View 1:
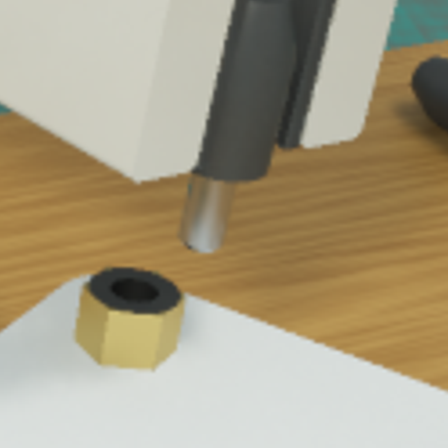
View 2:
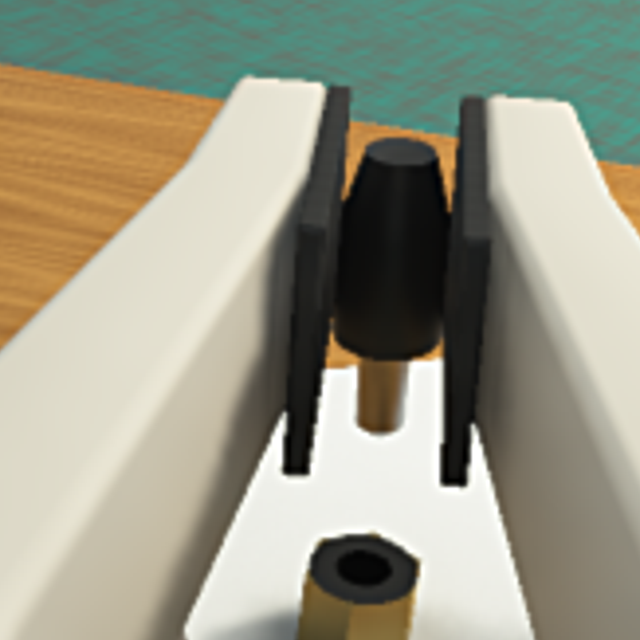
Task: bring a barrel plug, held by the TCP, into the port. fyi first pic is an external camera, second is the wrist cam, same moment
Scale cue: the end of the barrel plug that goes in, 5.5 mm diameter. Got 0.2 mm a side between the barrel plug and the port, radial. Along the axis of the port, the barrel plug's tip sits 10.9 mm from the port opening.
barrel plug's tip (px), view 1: (199, 244)
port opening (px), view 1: (134, 290)
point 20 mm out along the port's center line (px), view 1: (160, 144)
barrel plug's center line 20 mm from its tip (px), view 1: (235, 88)
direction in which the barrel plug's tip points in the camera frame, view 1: [-0.10, 0.85, 0.52]
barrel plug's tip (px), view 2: (379, 427)
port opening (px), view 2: (363, 568)
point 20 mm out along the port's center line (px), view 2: (387, 396)
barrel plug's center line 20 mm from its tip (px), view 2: (393, 256)
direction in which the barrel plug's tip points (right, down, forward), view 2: [-0.09, 0.96, 0.25]
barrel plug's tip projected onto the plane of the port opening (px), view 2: (366, 515)
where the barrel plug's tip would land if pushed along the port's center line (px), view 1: (183, 324)
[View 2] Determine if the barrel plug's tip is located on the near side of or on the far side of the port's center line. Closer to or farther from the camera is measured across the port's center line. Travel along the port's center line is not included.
far side
